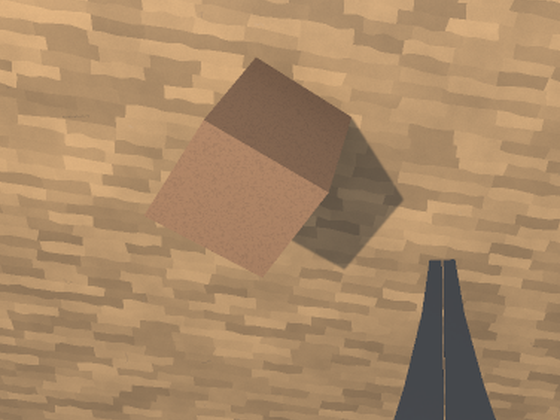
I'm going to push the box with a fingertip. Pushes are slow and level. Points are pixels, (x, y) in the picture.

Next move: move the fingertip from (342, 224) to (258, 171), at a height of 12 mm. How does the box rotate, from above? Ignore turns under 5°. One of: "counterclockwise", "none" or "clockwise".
clockwise
